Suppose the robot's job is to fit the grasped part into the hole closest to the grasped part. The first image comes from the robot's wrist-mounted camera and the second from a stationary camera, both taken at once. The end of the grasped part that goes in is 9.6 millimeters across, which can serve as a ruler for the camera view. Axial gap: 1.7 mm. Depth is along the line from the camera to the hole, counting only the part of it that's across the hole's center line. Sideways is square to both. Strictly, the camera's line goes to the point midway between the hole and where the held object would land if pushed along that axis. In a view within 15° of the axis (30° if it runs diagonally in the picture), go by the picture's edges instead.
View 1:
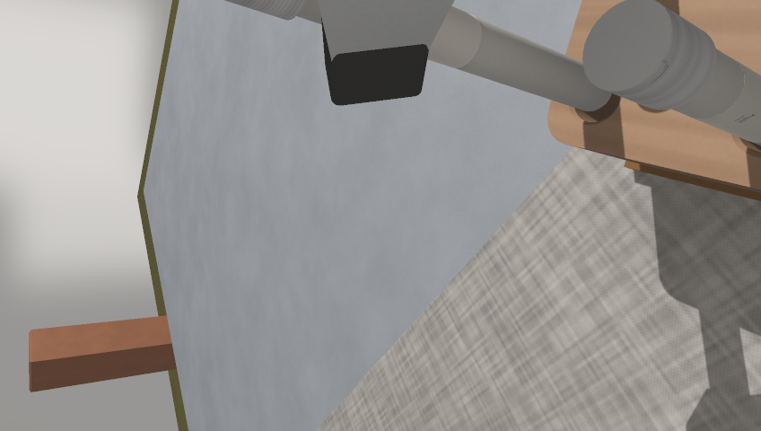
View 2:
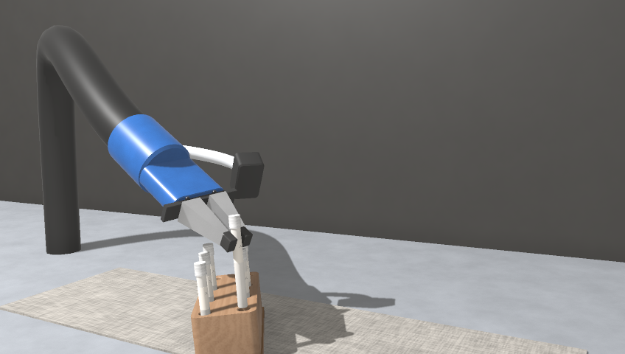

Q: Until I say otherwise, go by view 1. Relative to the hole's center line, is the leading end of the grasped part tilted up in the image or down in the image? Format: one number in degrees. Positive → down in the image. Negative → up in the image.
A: 0

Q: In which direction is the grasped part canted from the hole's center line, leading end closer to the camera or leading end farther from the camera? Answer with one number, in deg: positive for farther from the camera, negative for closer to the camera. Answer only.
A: +2

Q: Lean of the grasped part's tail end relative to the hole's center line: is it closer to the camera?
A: yes

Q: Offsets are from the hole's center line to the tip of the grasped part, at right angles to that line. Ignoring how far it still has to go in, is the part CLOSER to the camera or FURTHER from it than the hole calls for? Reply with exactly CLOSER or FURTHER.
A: CLOSER

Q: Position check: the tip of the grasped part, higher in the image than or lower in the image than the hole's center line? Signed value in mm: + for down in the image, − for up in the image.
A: -1

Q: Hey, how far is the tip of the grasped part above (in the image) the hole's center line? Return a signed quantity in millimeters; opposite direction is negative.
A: +1

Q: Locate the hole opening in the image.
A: (594, 95)

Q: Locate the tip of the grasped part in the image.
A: (595, 91)

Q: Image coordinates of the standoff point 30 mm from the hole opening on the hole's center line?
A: (511, 64)

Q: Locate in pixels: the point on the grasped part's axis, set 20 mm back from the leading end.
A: (544, 72)

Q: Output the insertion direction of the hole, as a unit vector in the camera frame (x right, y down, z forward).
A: [0.81, 0.08, 0.58]

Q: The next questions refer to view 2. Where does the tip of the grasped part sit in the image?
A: (242, 306)

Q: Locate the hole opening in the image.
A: (243, 308)

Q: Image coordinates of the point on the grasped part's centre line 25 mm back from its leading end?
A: (240, 282)

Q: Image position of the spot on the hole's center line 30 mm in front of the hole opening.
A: (240, 279)

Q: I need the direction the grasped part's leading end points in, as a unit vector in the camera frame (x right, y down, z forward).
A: [0.08, 0.99, 0.09]

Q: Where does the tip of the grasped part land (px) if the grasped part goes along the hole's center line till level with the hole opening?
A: (243, 308)

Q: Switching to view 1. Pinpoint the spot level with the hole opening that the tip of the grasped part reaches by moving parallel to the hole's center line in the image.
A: (599, 93)

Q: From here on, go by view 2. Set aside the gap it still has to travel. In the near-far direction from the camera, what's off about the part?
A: It's too far from the camera.

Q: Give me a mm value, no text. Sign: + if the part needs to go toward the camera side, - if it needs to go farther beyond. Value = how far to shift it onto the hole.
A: 1

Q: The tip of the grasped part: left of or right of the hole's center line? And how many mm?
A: 1 mm left

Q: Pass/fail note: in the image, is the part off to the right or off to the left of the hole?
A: Off to the left

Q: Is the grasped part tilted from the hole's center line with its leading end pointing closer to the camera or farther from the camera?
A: closer

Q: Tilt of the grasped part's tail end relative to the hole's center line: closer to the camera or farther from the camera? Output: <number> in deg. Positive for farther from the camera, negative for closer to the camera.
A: +2
